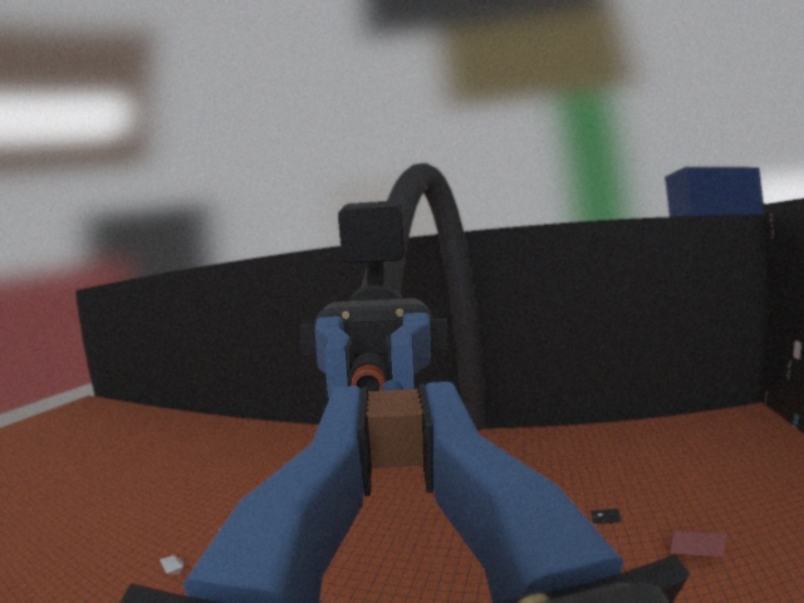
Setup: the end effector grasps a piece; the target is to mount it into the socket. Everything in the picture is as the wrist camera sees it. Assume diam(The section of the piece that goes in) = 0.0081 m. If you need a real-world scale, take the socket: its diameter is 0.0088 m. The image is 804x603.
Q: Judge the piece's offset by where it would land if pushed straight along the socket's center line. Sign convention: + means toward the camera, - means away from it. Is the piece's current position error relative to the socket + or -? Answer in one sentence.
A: The error is +.

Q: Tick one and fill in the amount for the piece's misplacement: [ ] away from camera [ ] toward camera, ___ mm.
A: Toward camera, 1 mm

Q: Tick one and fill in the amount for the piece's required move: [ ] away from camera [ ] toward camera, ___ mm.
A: Away from camera, 1 mm

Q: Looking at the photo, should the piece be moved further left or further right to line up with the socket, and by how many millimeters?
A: Further left, 9 mm

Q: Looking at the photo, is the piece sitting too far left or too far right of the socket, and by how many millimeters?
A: Too far right, 9 mm
